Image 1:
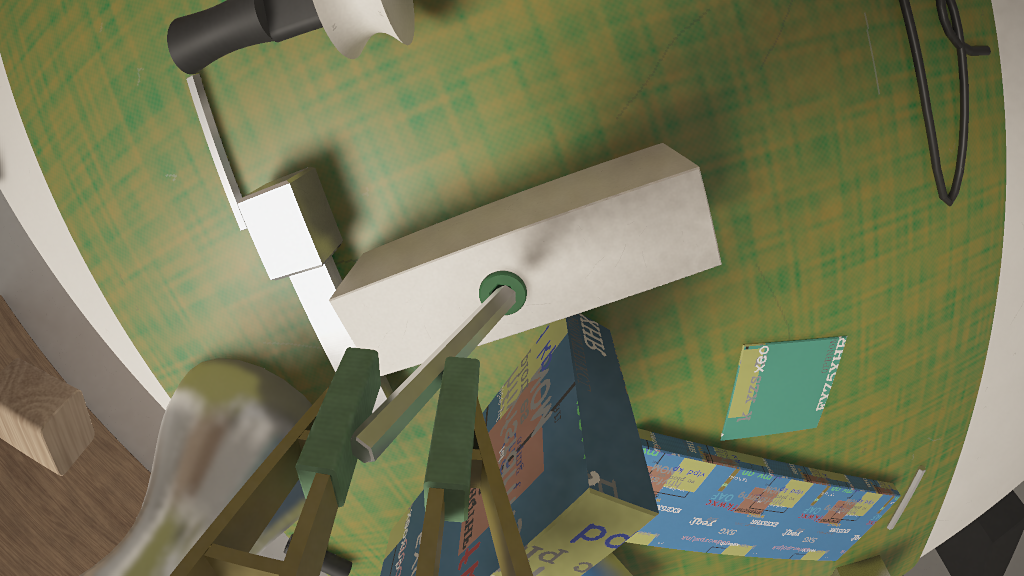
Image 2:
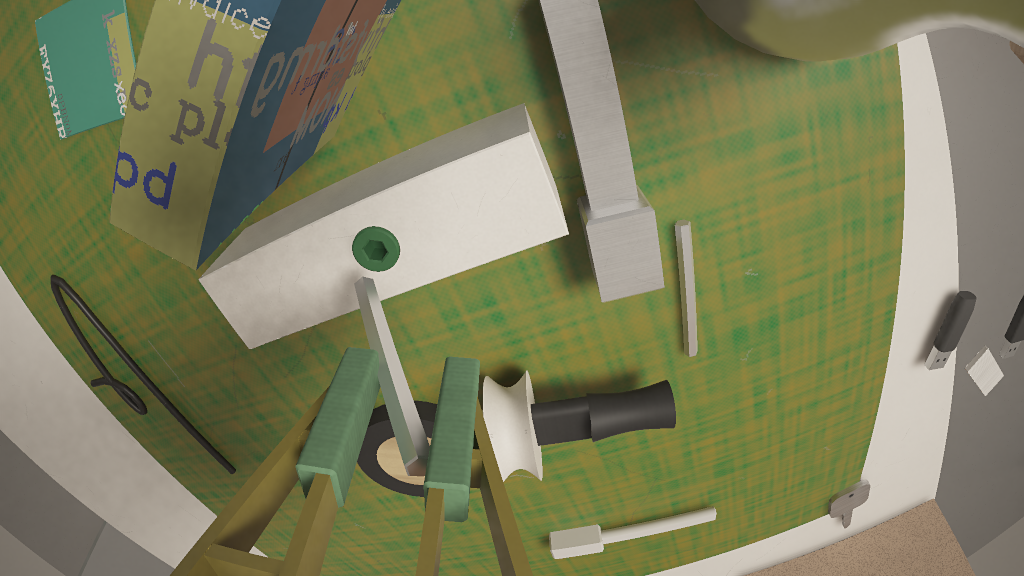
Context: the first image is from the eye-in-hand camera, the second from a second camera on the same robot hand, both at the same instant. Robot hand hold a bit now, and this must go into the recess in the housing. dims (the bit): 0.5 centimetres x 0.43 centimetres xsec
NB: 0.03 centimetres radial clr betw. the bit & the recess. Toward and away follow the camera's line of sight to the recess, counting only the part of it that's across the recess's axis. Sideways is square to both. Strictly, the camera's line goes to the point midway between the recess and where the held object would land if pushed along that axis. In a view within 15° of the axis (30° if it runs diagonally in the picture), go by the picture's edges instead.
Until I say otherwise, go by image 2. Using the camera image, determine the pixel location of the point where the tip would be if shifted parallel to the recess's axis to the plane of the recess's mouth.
(372, 267)

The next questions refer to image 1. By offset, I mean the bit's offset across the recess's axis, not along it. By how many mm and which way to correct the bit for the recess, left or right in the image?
1 mm left

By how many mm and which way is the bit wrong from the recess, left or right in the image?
1 mm right

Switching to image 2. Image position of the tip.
(364, 285)

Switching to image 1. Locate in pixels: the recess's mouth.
(502, 295)

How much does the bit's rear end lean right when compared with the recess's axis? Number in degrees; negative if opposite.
-21

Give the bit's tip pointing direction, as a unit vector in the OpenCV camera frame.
[0.38, -0.41, 0.83]

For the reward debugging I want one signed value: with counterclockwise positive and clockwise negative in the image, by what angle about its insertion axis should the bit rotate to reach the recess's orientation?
18°

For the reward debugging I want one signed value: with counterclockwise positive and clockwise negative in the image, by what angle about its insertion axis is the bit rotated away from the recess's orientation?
-18°

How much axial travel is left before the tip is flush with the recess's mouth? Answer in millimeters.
8 mm

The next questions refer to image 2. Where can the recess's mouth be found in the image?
(375, 251)

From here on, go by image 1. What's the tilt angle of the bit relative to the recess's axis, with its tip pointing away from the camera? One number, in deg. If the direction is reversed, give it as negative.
-2

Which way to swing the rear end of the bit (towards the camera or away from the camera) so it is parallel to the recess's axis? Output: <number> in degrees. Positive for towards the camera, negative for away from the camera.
2

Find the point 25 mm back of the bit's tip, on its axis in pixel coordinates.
(450, 355)

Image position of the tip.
(506, 295)

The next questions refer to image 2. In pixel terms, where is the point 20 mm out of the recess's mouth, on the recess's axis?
(352, 300)

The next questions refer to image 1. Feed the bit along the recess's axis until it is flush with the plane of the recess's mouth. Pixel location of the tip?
(507, 279)

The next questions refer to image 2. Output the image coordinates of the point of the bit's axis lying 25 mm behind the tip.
(384, 354)

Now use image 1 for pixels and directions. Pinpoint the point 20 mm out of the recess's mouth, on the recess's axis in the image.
(498, 341)

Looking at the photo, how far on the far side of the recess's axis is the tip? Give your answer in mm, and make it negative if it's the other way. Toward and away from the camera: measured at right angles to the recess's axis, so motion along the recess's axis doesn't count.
-4

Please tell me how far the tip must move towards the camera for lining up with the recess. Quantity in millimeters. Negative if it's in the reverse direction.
-4

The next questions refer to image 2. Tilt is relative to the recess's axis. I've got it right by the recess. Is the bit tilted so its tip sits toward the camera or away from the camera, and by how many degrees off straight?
Tip away from the camera, 11°

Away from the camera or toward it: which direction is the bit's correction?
Toward the camera.

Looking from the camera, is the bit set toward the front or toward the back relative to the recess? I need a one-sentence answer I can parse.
It is set toward the back.
